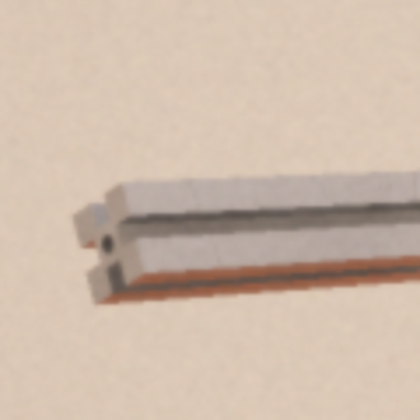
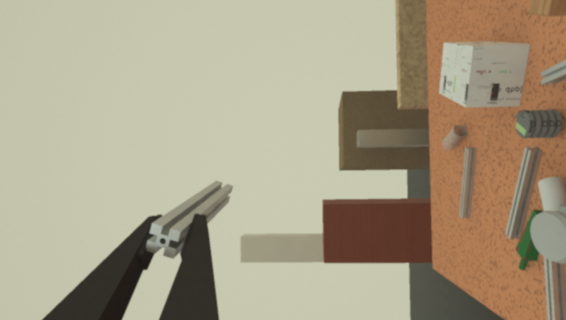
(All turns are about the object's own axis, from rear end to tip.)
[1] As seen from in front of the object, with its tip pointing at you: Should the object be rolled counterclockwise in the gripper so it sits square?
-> no
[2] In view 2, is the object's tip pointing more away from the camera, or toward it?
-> away
